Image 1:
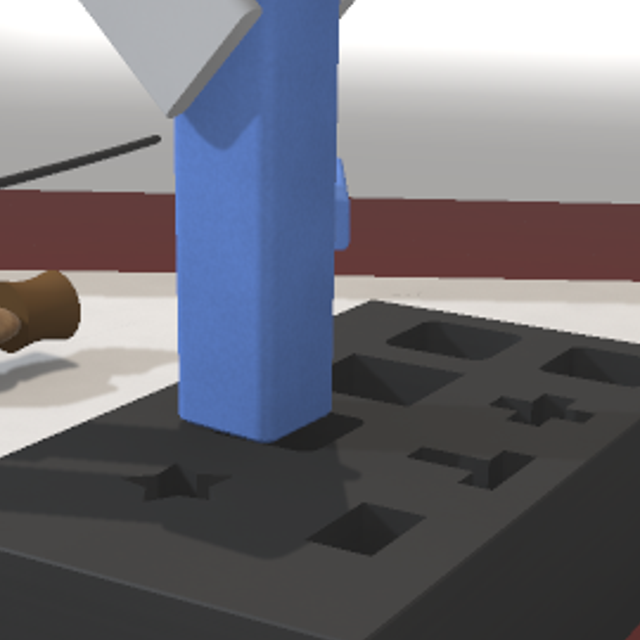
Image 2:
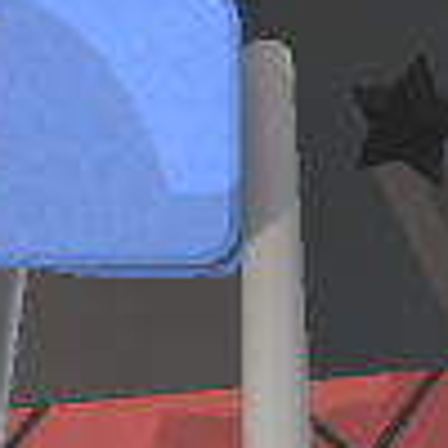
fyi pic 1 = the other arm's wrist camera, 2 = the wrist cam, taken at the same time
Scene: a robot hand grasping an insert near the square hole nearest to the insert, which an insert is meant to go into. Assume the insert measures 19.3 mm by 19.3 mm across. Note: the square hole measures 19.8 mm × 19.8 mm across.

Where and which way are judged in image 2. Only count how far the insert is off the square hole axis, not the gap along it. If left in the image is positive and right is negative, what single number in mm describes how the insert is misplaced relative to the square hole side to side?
-1.2 mm
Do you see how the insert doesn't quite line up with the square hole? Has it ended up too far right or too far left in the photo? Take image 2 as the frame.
It's ended up too far right.
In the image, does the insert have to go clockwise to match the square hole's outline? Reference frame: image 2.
No.
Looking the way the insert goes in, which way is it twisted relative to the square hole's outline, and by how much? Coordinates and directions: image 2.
Clockwise, 4.8°
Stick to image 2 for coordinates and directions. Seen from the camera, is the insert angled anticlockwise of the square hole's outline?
No
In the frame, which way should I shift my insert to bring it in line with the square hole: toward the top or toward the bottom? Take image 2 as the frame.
top
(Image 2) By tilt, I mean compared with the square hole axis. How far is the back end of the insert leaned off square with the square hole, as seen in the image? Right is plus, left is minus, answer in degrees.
2.3°
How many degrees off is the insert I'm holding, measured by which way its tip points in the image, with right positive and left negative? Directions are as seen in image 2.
-2.3°
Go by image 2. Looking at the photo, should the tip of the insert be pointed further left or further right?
It should be pointed further right.
